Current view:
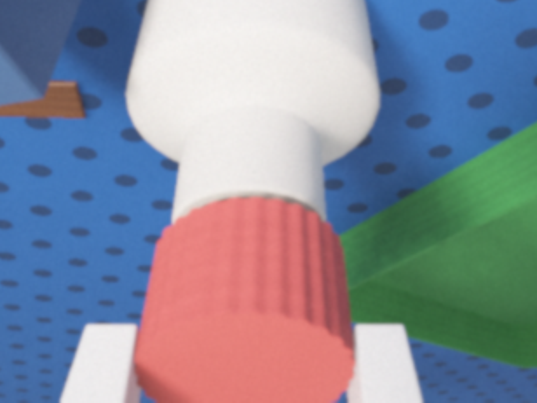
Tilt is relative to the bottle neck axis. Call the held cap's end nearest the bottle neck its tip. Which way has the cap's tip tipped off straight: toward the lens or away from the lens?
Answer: Away from the lens, by 10°.

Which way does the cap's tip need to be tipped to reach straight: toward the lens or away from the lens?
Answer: Toward the lens, by 10°.
